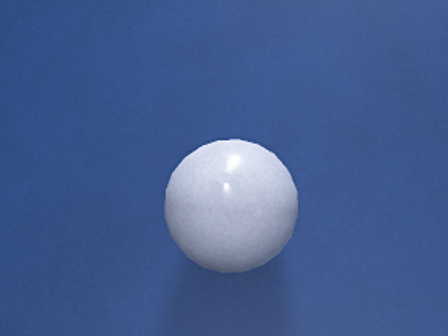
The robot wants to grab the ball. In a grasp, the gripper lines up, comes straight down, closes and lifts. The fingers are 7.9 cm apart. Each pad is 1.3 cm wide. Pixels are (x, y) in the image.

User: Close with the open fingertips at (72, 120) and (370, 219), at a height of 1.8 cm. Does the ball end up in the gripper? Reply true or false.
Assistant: true
